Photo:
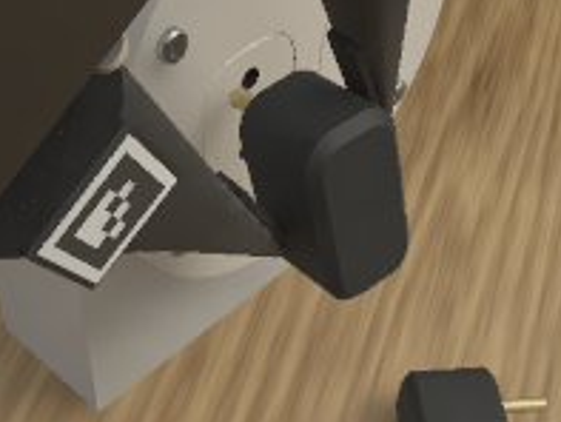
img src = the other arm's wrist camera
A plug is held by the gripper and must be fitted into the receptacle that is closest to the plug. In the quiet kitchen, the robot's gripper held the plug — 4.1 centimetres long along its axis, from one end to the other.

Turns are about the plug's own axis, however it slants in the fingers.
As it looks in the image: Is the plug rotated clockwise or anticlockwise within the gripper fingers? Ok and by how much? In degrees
25.7° clockwise
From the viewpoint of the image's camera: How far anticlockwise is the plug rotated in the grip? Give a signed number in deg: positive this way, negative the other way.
-25.7
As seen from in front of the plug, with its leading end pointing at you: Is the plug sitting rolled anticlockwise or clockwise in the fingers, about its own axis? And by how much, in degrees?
25.7° anticlockwise
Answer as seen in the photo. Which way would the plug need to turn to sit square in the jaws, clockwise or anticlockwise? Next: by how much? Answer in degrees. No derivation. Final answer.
25.7° anticlockwise
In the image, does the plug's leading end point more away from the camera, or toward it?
Away
